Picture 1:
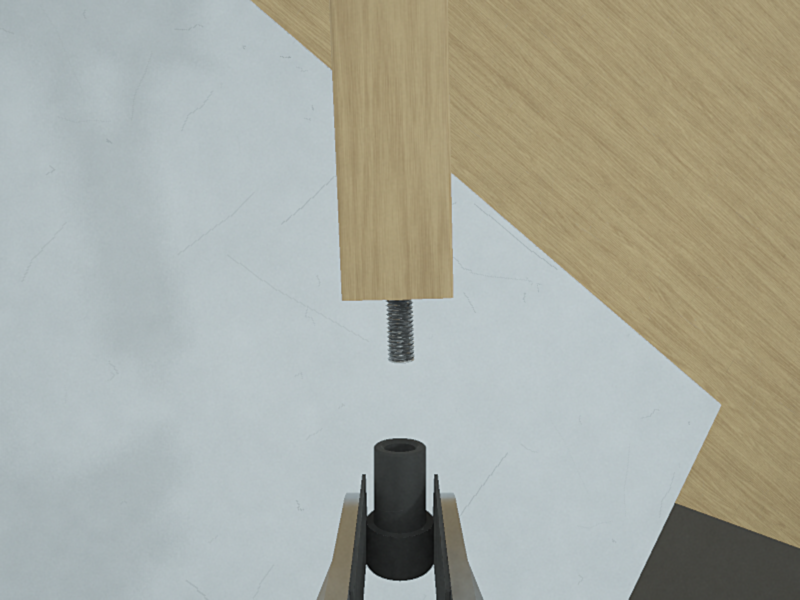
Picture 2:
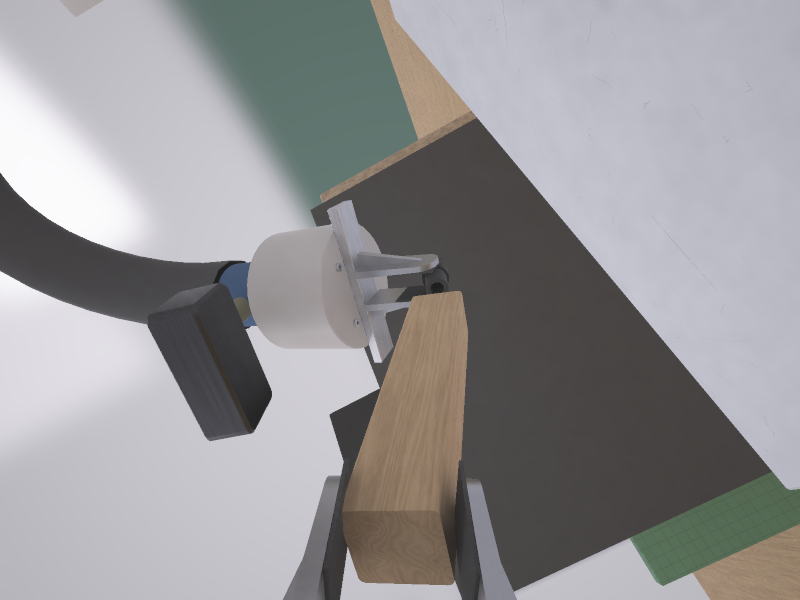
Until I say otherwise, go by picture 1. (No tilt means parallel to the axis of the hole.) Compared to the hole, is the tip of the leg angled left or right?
Right.

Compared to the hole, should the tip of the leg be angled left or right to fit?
Left.

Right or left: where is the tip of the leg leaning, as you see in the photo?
right

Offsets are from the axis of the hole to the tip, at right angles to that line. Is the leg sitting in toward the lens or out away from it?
out

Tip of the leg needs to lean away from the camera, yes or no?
No
